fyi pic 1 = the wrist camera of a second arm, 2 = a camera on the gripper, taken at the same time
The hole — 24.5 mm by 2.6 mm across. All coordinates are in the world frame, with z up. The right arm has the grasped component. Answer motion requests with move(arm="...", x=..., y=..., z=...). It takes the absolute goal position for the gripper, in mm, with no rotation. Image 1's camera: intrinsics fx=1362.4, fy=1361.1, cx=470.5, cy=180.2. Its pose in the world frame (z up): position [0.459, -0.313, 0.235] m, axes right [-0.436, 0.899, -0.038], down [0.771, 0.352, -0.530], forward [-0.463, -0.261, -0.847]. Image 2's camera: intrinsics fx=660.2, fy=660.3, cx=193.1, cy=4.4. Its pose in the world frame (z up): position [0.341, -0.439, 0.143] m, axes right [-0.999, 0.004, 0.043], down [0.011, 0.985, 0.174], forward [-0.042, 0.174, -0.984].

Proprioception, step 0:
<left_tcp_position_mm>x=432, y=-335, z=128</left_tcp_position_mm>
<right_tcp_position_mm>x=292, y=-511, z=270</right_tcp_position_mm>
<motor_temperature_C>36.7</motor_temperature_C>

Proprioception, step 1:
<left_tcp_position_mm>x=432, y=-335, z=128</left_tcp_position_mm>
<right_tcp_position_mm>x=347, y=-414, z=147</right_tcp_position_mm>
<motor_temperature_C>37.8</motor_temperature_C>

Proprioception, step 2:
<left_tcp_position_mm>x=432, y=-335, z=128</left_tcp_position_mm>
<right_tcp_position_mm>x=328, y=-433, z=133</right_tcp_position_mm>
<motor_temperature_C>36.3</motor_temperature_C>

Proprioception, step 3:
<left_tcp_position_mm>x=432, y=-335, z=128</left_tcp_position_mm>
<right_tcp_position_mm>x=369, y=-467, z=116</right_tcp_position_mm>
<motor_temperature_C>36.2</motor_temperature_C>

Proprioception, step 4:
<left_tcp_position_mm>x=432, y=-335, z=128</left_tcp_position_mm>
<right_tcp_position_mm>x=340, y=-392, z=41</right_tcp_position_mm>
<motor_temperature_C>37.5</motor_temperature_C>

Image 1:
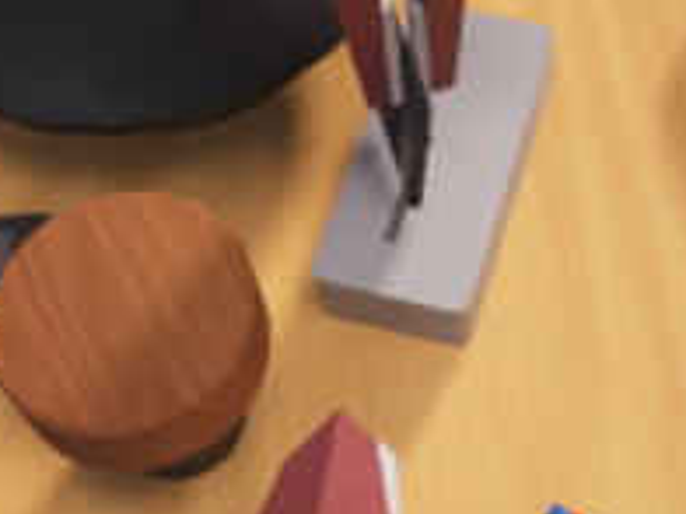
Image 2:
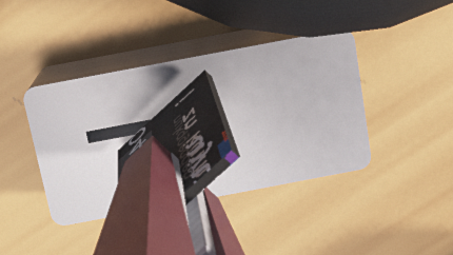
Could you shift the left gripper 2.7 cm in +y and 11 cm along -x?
move(arm="left", x=322, y=-308, z=128)
